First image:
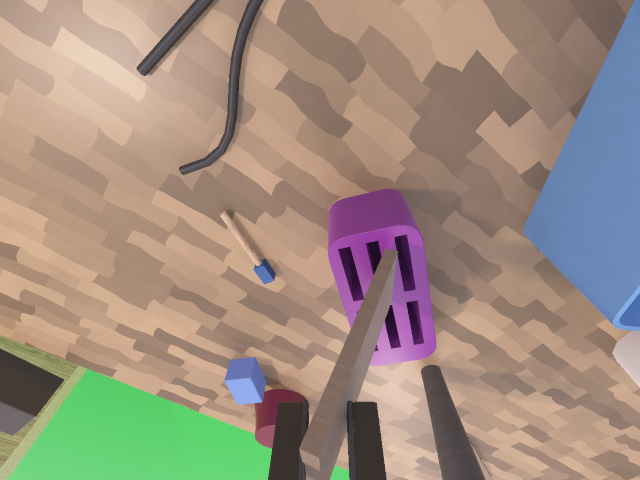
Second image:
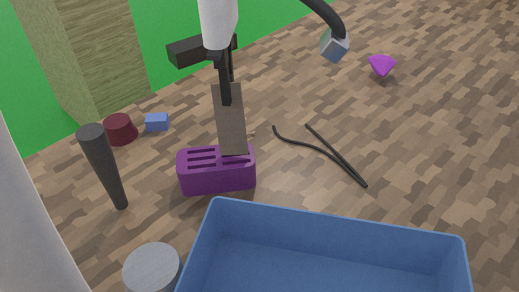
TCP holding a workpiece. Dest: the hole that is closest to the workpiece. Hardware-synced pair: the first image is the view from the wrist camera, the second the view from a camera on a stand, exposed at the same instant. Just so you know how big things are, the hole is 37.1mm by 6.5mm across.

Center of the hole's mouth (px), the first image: x=378, y=270
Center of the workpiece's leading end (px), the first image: x=388, y=276
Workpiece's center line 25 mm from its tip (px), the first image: x=374, y=312
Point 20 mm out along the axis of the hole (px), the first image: x=383, y=295
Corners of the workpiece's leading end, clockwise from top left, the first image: x=385, y=248, x=398, y=251, x=391, y=301, x=380, y=298
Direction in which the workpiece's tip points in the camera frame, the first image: [0.39, -0.58, 0.71]
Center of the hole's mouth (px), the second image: x=235, y=154
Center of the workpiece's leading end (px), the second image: x=234, y=154
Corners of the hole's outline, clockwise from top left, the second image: x=221, y=154, x=249, y=151, x=249, y=154, x=221, y=157
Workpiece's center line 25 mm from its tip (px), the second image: x=232, y=136
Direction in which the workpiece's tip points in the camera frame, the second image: [0.10, 0.94, 0.33]
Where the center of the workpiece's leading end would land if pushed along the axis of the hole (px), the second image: x=234, y=156
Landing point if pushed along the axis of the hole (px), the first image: x=387, y=270
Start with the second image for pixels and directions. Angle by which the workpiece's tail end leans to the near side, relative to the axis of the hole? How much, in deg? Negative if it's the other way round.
-24
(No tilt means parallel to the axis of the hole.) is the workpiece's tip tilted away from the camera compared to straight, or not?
no
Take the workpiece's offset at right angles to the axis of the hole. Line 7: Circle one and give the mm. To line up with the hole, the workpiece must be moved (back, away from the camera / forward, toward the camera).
Back, away from the camera, 4.5 mm
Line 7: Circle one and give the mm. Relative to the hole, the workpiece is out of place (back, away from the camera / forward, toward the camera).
Forward, toward the camera, 4.5 mm
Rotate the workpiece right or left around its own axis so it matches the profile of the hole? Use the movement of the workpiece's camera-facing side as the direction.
Right
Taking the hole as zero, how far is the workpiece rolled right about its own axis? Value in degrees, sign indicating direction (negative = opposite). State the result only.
-14
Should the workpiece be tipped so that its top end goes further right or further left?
right
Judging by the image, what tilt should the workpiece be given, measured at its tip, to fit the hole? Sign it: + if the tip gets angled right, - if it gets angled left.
-2°
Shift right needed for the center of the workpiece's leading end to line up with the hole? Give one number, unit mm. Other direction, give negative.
1.3
